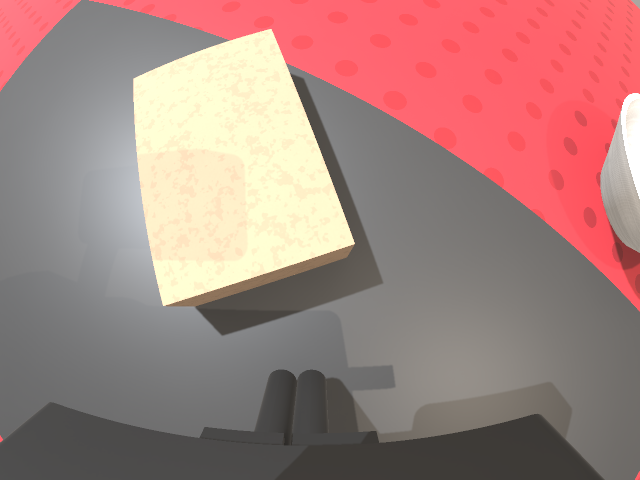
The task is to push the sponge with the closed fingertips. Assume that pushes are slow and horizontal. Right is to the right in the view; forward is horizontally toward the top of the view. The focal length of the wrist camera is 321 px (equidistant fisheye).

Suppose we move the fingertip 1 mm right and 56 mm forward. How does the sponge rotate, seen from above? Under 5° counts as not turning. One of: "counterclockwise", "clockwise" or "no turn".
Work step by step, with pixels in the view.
The push goes from (297, 387) to (300, 226).
In the view, it goes mostly up.
The center of mass is at (228, 157).
The push's line passes right of the center of mass.
Pushing up, right of the center of mass, turns it counterclockwise.
Answer: counterclockwise
